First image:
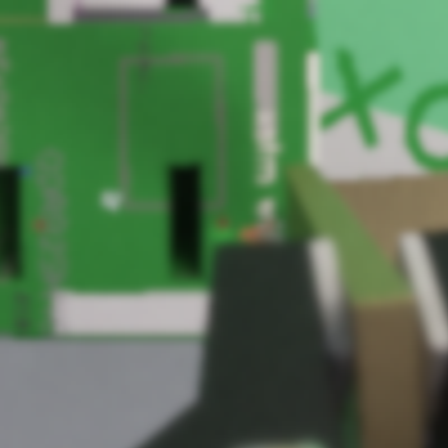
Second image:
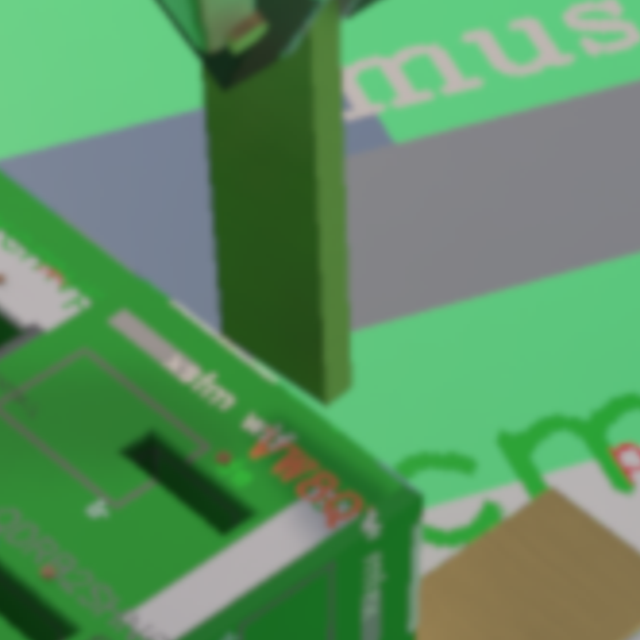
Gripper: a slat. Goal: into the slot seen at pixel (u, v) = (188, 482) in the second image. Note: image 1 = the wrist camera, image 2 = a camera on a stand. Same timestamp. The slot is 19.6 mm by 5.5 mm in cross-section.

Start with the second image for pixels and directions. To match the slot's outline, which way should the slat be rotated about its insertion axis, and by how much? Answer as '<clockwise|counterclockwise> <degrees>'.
clockwise 4
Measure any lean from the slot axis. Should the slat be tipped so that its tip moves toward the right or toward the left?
Its tip should move toward the left.
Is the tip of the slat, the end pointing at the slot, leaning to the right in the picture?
Yes
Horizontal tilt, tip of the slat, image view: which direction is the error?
Right
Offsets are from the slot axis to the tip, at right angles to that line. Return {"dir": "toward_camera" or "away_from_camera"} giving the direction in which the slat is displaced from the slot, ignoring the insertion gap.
{"dir": "away_from_camera"}
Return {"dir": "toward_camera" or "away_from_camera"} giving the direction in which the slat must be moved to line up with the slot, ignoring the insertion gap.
{"dir": "toward_camera"}
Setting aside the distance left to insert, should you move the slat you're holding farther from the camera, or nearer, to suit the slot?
Nearer
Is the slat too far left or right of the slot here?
right
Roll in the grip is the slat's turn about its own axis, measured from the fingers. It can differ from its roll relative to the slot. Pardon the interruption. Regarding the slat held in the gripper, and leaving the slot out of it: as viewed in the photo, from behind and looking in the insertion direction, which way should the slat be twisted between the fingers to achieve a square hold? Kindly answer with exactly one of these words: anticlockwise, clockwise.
clockwise
